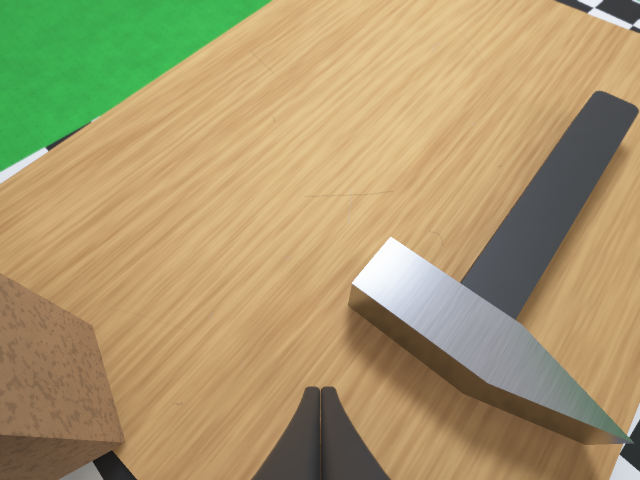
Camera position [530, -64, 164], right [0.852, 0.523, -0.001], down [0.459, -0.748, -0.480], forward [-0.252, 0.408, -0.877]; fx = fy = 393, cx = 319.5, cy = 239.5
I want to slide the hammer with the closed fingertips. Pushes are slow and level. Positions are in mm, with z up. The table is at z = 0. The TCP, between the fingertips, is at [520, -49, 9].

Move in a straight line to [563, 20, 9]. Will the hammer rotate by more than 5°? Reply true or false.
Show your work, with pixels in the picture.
The push goes from [320, 400] to [496, 305].
In the picture, it goes mostly right.
The center of mass is at [463, 318]. Projected to the push's height, it's at [460, 321].
The push's line passes through the center of mass.
Pushing right, through the center of mass, slides it with almost no turn.
Answer: false

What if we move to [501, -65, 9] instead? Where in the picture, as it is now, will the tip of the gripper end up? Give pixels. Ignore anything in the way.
[251, 408]
